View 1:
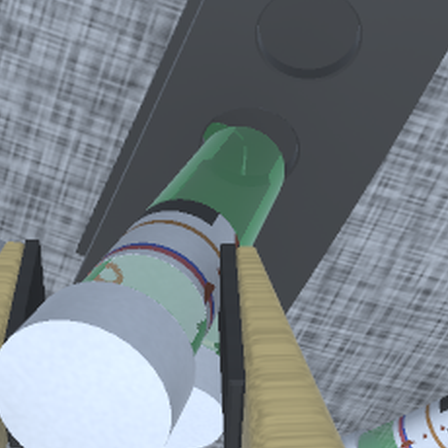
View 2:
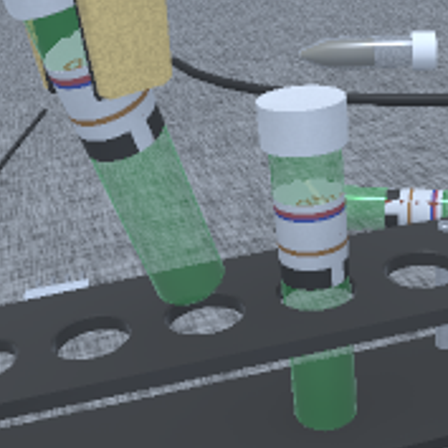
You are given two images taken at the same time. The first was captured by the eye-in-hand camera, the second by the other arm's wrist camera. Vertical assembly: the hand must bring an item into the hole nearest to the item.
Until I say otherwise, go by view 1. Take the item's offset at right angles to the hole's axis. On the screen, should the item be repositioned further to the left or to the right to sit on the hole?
It should be repositioned further to the right.
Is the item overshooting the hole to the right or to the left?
left
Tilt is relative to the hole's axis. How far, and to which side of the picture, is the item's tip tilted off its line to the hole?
9° to the right
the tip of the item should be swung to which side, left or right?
left
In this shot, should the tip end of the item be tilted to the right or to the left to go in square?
It should be tilted to the left.
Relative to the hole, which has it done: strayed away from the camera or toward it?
toward
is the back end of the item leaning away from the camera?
no
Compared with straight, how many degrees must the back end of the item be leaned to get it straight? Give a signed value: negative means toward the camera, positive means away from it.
+16°
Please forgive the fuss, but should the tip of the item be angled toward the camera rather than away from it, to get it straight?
Yes
